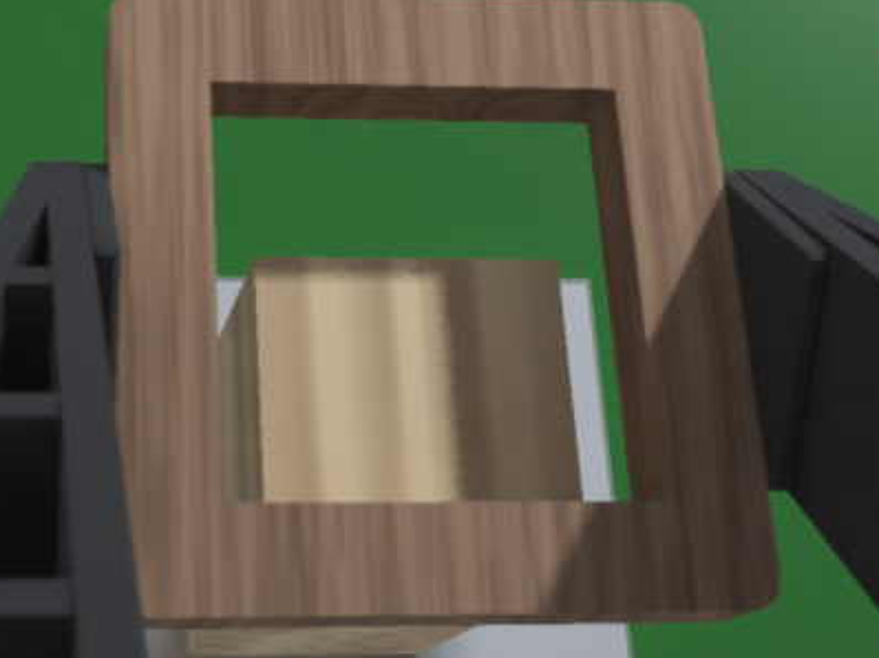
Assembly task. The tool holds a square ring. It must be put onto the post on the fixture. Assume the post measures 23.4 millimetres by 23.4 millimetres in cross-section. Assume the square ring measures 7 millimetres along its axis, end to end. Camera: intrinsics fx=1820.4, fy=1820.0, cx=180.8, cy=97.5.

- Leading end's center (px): [409, 311]
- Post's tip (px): [418, 411]
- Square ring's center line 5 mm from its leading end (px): [424, 291]
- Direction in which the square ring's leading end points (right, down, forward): [-0.10, 0.38, 0.92]
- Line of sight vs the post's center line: 18.2°
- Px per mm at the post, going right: 13.4
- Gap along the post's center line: 0.30 cm
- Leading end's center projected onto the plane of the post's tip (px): [400, 322]
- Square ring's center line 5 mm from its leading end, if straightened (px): [424, 291]

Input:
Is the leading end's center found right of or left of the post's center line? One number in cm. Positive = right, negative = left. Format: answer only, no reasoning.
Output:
-0.10

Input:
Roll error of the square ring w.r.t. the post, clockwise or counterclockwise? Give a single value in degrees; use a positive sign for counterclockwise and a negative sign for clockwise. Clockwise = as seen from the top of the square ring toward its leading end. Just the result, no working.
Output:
0.0

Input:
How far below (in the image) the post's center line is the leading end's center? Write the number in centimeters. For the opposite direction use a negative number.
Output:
-0.67

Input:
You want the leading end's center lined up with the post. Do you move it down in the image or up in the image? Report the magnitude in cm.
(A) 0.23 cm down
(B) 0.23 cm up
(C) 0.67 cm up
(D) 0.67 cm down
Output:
D
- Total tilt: 0.3°
